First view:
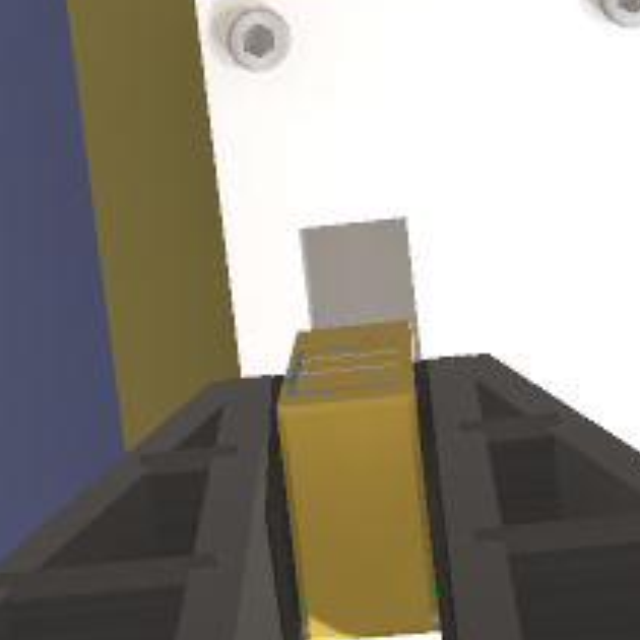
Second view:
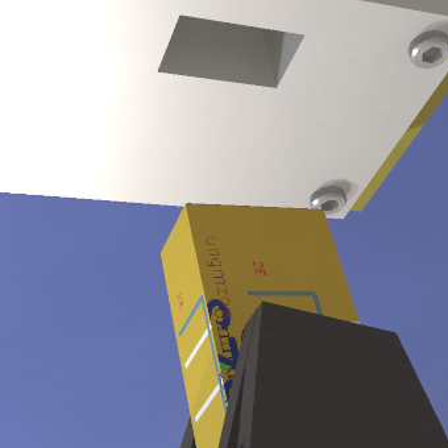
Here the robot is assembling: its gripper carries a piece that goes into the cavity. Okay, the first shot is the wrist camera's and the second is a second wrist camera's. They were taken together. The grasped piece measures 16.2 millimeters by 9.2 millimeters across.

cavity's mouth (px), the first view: (362, 312)
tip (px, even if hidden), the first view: (364, 422)
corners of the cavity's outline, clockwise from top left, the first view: (298, 228), (406, 216), (425, 395), (319, 405)
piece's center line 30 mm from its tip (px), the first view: (359, 511)
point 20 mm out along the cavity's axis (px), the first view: (361, 357)
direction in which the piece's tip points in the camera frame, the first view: [0.09, -0.10, 0.99]
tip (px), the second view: (241, 228)
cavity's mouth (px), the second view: (230, 53)
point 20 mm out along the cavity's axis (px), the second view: (257, 172)
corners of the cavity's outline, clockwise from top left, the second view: (179, 14), (305, 35), (276, 88), (157, 71)
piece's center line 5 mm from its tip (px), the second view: (250, 266)
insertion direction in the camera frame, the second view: [-0.17, -0.78, 0.61]
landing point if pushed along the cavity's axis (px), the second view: (204, 49)
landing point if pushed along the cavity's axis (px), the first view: (366, 349)

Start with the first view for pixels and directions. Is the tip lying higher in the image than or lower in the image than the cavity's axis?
lower

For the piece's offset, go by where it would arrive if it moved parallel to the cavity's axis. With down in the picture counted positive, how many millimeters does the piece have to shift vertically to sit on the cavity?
-4 mm

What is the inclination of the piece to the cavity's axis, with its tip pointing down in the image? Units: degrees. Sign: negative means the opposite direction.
+2

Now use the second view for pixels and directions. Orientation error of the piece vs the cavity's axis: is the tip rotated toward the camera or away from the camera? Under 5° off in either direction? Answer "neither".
neither
